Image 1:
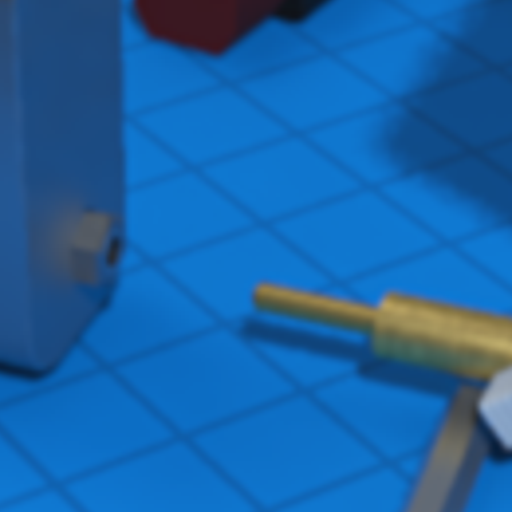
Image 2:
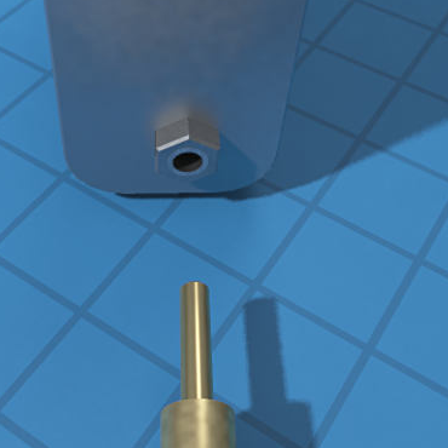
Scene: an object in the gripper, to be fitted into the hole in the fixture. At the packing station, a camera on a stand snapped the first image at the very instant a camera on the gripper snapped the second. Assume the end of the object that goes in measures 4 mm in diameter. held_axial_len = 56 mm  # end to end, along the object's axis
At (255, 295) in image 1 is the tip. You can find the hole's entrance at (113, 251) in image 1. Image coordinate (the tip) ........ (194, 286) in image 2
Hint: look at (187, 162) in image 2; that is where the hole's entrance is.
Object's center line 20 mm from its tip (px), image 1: (398, 327)
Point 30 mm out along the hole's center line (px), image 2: (199, 341)
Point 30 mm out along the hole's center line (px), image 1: (324, 294)
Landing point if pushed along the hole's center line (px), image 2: (186, 172)

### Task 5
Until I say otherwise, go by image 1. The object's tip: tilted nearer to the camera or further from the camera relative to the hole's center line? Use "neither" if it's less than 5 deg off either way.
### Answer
neither
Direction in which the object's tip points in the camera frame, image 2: [0.00, -0.77, 0.64]
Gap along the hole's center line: 20 mm

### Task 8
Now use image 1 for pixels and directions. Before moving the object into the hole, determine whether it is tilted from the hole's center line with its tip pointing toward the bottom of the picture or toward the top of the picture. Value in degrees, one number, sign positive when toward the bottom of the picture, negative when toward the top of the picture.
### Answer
-0.9
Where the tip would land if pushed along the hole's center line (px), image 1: (113, 266)

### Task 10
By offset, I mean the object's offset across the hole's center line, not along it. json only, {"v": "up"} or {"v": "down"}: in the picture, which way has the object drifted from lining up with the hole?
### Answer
{"v": "down"}

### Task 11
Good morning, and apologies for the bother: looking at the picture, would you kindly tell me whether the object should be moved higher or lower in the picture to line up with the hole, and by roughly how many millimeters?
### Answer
Higher, by 2 mm
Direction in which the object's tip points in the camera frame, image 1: [-0.91, -0.20, 0.37]
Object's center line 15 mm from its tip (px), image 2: (196, 390)

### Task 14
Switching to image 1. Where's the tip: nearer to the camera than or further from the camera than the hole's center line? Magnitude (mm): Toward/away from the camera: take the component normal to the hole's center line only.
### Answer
1 mm further

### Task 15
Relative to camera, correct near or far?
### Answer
Near

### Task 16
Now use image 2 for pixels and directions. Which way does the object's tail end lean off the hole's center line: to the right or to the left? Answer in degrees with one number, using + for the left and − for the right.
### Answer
+2.0
